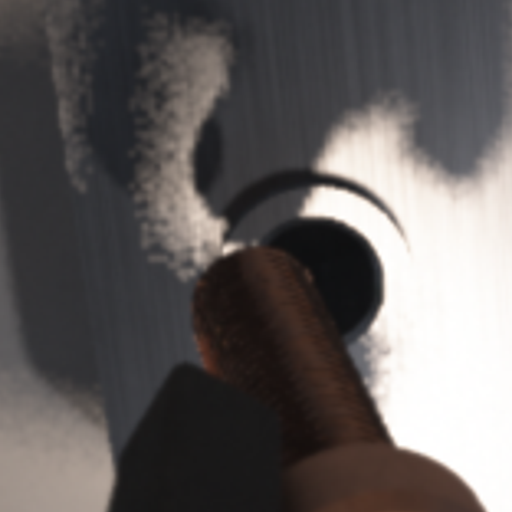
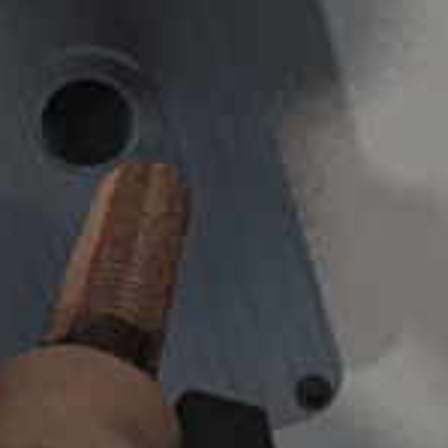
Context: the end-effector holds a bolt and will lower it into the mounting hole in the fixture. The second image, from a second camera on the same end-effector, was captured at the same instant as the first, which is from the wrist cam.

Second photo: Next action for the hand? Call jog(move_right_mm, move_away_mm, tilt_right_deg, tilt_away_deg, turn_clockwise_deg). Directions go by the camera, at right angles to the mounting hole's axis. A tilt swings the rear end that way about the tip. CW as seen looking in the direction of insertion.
jog(-6.7, -2.1, 9, 4, 0)
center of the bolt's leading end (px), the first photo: [252, 304]
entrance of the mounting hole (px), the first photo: [315, 285]
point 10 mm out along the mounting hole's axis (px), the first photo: [317, 309]
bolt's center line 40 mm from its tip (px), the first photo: [325, 481]
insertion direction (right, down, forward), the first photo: [0.00, -0.35, 0.94]
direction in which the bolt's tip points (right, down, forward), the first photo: [-0.15, -0.44, 0.89]
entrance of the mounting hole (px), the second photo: [87, 126]
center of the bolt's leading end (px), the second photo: [144, 202]
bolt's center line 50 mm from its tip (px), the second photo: [82, 413]
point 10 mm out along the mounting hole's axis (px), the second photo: [88, 155]
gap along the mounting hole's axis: 0.0207 m
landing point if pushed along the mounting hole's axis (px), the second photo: [136, 136]
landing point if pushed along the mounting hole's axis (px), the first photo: [253, 256]

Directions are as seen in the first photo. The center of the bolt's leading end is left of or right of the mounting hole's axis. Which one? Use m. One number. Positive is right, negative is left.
-0.0063

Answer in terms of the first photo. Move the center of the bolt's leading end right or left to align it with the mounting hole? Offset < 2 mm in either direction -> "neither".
right
